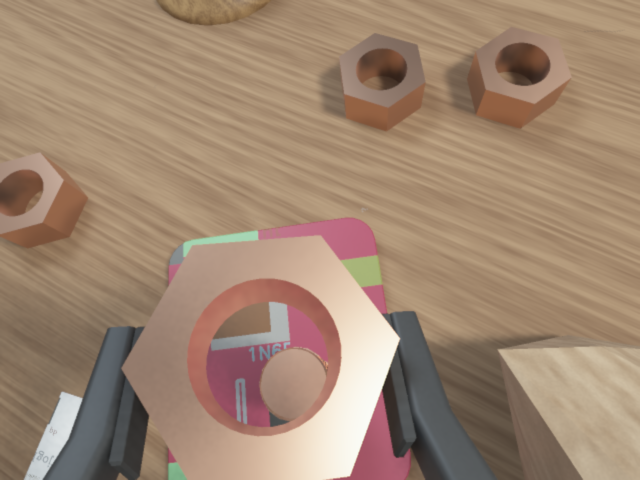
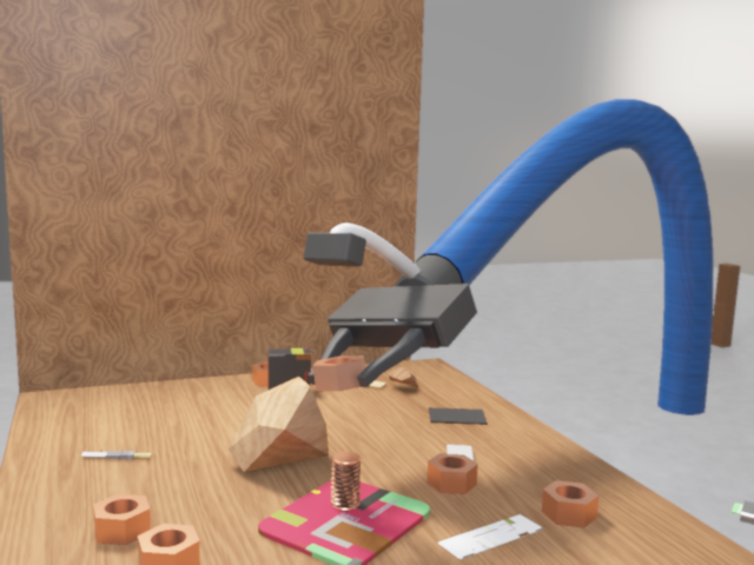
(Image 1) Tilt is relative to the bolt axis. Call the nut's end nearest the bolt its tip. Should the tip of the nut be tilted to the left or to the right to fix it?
The tip should be tilted to the right.

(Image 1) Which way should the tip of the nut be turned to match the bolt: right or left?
Right

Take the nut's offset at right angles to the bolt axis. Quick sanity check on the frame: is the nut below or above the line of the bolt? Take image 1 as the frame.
Above

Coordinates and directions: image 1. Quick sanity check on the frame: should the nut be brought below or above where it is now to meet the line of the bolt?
Below

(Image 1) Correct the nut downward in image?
Yes

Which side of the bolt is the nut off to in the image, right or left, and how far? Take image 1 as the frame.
Right, 4.1 mm

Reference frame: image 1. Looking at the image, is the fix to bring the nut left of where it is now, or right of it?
The fix is to bring it left.
